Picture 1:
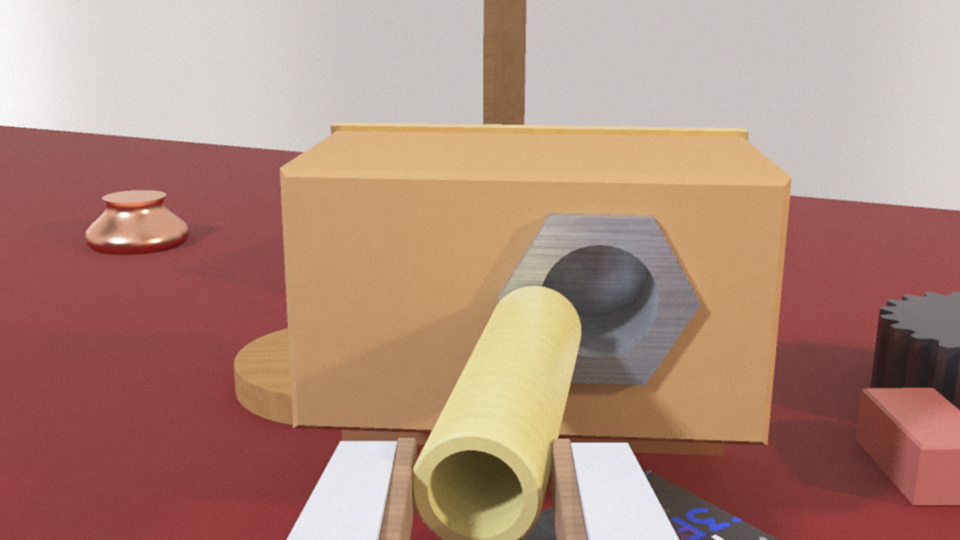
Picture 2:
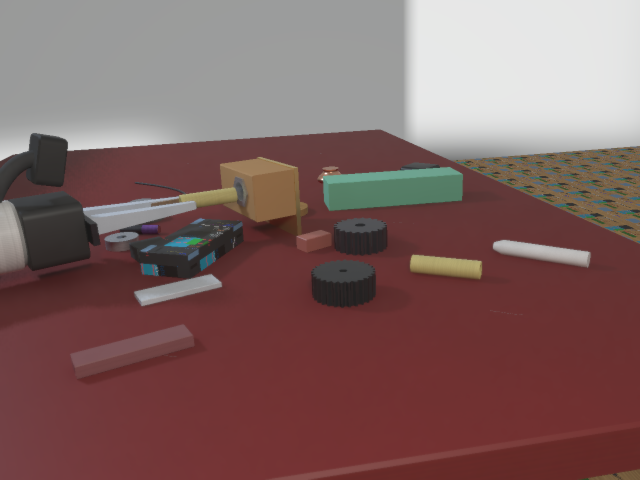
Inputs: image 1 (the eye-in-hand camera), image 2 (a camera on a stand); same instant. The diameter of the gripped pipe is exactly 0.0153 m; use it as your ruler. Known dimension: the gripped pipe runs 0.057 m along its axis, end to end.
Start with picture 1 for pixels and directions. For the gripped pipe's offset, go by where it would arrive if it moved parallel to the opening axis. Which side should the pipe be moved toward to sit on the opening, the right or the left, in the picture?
right
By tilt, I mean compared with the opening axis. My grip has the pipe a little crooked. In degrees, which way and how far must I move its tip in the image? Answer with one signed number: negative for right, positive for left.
6°
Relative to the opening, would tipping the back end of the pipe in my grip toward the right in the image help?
Yes
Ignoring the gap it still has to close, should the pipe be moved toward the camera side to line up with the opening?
Yes
